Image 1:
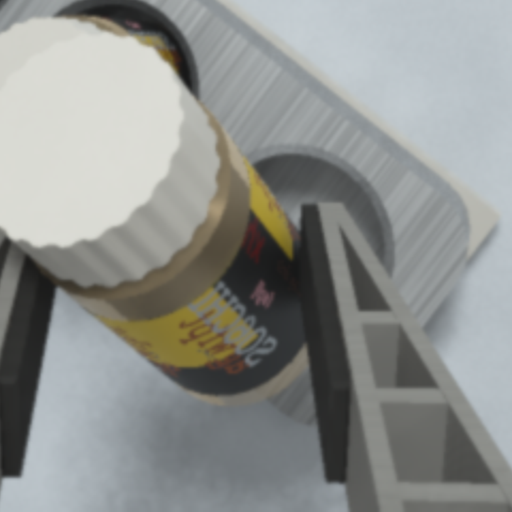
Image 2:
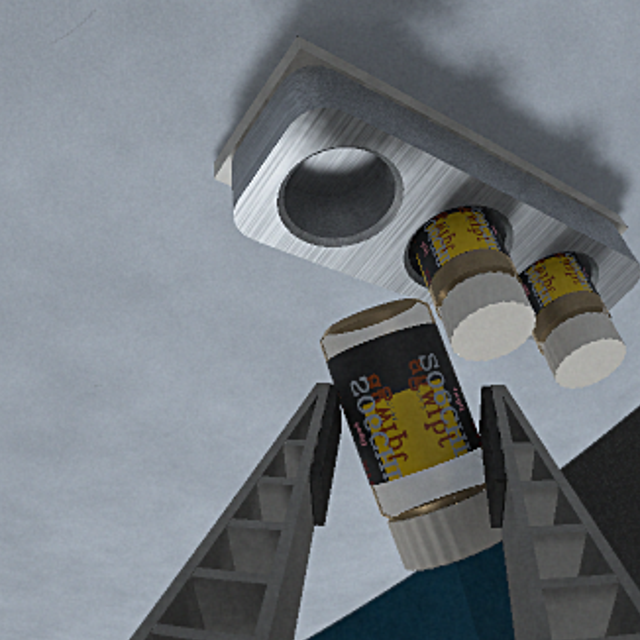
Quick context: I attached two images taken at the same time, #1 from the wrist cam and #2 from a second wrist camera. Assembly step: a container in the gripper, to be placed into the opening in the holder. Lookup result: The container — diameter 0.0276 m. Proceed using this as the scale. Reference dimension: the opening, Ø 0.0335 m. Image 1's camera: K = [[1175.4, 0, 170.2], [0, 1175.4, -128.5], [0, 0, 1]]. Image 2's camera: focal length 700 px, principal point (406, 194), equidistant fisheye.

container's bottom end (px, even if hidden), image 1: (242, 311)
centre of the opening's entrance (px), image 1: (293, 245)
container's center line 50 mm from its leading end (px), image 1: (106, 167)
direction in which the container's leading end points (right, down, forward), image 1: [0.36, 0.60, 0.71]
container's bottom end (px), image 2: (371, 317)
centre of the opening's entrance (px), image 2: (341, 199)
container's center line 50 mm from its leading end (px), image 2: (445, 514)
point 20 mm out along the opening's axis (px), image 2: (352, 245)
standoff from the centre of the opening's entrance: 48.0 mm
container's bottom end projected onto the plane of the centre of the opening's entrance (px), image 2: (340, 194)
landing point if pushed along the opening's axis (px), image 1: (294, 256)
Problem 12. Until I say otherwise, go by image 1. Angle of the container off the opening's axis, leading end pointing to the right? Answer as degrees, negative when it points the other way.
8
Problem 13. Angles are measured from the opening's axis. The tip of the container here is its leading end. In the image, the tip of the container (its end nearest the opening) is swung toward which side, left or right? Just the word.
right
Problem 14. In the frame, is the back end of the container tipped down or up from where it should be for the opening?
up
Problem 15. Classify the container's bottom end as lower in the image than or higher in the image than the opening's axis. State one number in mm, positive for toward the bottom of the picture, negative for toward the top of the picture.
2.0
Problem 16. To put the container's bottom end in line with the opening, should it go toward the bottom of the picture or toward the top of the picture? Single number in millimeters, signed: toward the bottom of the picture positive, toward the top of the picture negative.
-2.0
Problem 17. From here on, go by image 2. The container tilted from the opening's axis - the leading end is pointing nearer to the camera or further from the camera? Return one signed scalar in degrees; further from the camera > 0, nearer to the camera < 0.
-30
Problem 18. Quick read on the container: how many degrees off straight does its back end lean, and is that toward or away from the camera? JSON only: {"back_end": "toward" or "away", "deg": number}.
{"back_end": "away", "deg": 30}
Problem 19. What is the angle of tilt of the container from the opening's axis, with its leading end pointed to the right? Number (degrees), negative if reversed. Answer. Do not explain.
-5
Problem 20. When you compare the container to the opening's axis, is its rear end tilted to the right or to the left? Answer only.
right
